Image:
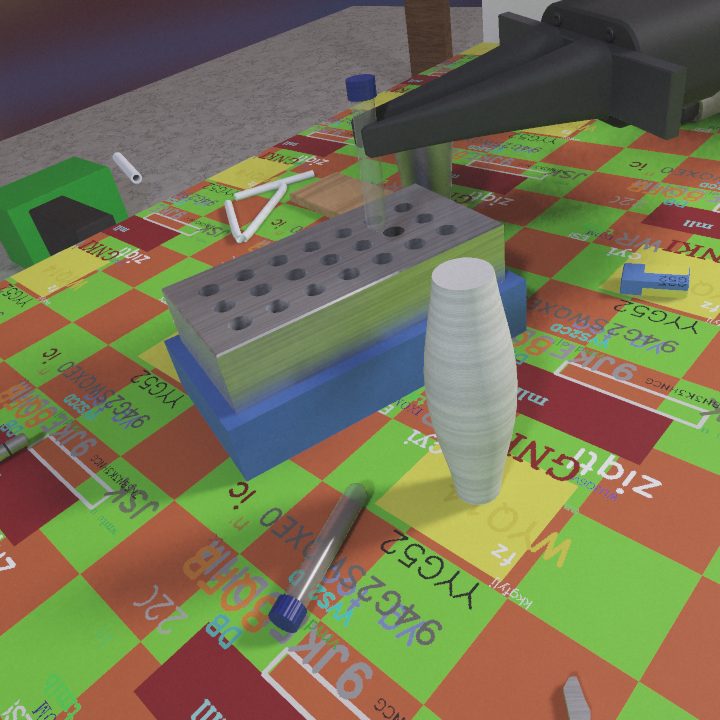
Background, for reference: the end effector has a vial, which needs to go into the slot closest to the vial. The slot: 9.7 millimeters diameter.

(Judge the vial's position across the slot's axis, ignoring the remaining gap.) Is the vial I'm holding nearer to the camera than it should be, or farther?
It's farther than it should be.
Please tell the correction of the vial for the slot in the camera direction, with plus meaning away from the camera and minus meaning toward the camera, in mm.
-1.5 mm
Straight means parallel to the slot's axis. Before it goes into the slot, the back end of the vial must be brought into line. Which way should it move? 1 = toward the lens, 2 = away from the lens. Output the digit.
1
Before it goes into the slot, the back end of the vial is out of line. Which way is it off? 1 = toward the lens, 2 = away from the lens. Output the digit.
2
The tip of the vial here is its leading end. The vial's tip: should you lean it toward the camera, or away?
away
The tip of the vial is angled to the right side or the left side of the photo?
It is angled to the left side.
